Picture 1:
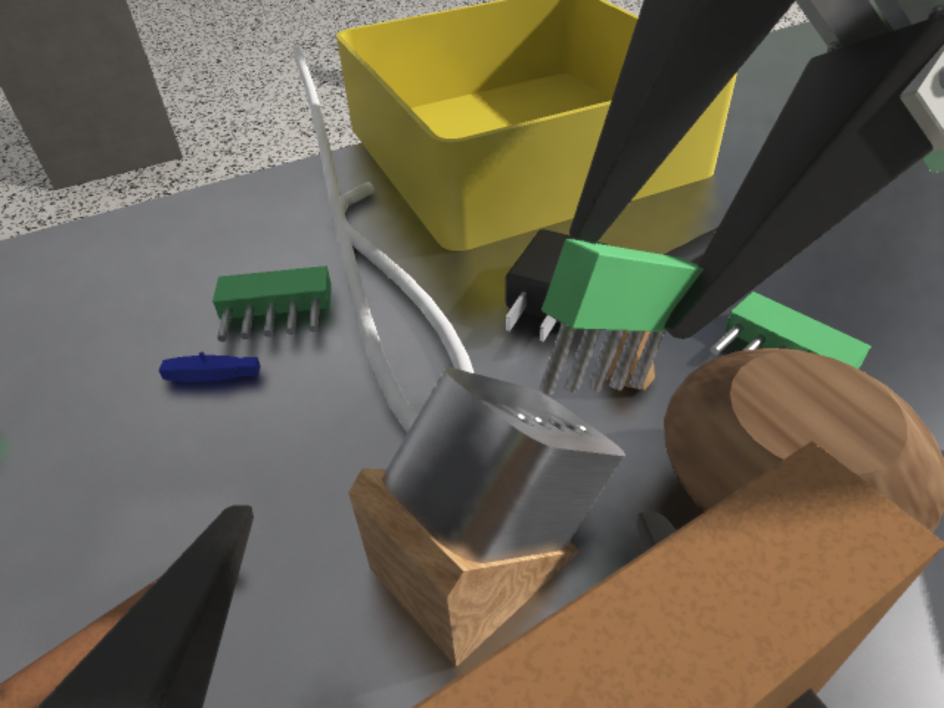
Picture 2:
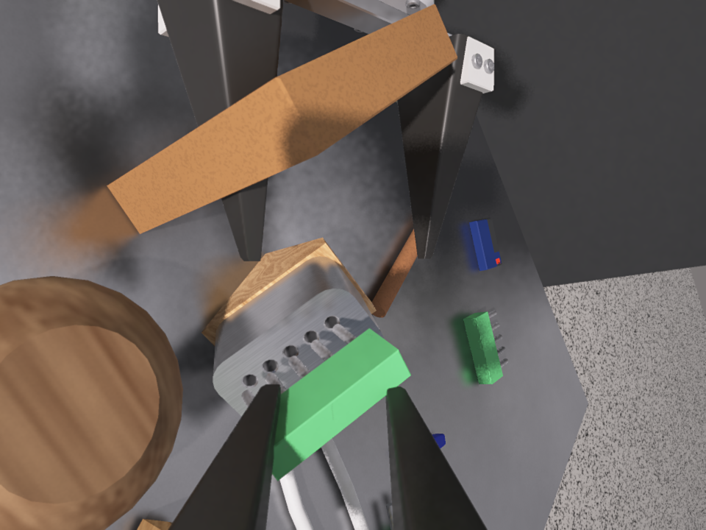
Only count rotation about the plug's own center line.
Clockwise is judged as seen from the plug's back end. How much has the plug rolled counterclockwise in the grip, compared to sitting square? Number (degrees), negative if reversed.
29.1
